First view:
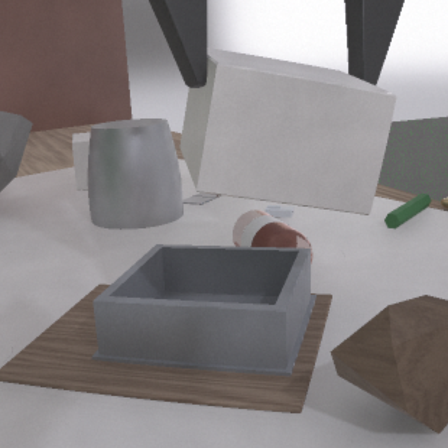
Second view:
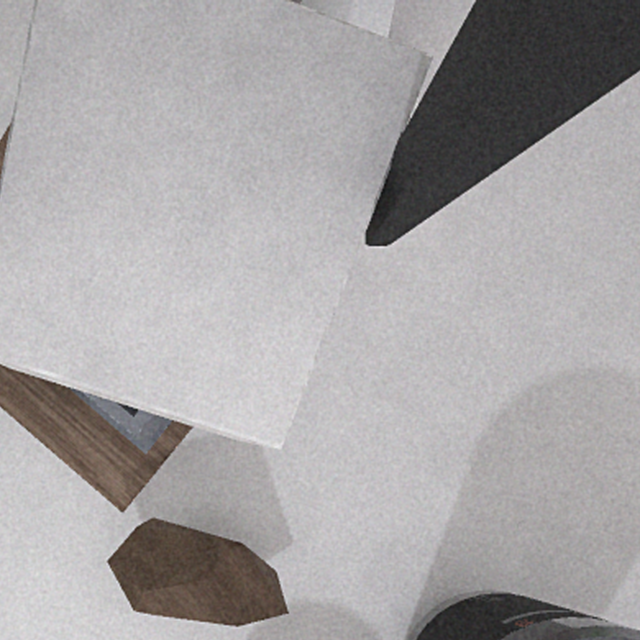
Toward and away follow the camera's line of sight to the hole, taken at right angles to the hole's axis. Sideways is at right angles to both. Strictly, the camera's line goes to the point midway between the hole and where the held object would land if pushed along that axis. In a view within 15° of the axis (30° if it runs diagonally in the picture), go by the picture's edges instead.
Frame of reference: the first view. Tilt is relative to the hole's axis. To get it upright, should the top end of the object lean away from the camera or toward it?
away

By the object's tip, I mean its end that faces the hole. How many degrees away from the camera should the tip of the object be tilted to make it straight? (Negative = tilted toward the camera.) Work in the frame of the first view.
-3°

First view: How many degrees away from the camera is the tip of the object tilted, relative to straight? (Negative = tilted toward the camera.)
3°

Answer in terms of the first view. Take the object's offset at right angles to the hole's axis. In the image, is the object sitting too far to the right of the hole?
Yes

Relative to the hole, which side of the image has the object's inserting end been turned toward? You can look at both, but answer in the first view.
Left

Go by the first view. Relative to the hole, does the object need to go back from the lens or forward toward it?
Back from the lens, 8 mm.
